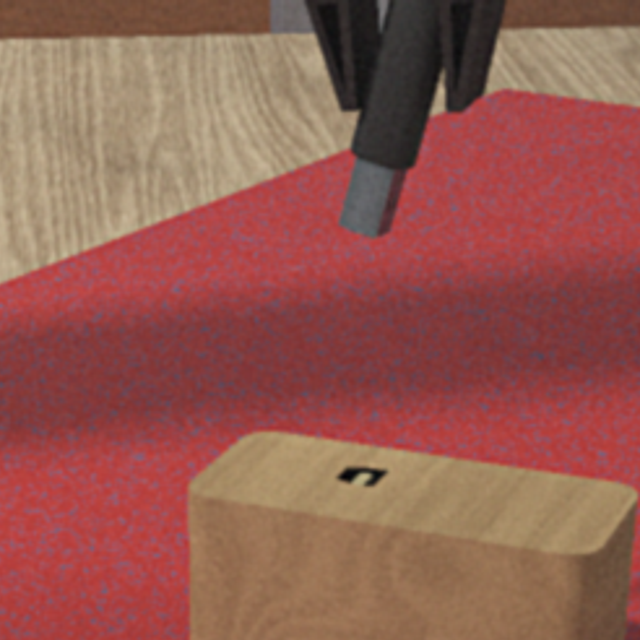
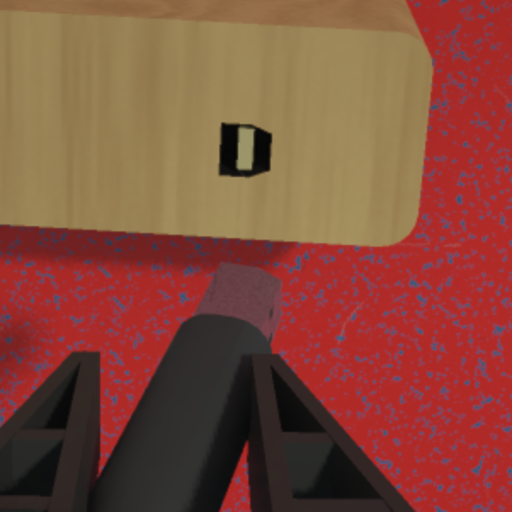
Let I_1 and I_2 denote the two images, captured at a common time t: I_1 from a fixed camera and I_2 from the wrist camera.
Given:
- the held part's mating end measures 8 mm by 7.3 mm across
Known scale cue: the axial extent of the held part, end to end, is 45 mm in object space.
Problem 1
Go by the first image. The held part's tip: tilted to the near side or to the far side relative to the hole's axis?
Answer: near side
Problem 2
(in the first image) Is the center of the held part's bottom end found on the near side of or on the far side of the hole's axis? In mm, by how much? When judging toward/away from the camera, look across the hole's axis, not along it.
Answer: 3.5 mm to the far side
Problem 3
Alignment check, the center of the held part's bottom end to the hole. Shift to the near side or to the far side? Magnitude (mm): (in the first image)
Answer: 3.5 mm to the near side
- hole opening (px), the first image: x=361, y=475
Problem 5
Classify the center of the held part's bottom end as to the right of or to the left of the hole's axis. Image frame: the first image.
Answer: left
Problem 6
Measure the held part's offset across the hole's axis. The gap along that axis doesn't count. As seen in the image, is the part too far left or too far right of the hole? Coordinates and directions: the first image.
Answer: Too far left
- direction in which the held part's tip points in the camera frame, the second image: [0.25, -0.41, 0.88]
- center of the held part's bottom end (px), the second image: x=251, y=294
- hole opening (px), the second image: x=245, y=150
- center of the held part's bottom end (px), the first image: x=362, y=230
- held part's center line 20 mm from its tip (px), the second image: x=204, y=396
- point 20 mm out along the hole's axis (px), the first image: x=364, y=366
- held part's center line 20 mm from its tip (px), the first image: x=395, y=111
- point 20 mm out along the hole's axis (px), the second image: x=240, y=199
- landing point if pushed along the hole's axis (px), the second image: x=258, y=170
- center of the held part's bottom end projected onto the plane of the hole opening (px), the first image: x=356, y=468
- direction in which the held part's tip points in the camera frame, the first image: [-0.23, 0.86, 0.46]
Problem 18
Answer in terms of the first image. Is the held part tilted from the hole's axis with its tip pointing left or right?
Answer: left
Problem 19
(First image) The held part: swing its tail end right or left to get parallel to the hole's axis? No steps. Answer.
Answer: left
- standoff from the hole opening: 42.6 mm
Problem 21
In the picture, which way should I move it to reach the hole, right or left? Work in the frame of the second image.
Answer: left
